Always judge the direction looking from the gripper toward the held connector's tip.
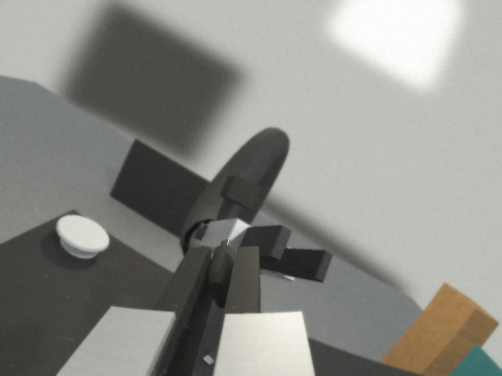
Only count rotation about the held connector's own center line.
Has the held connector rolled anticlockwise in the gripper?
Yes
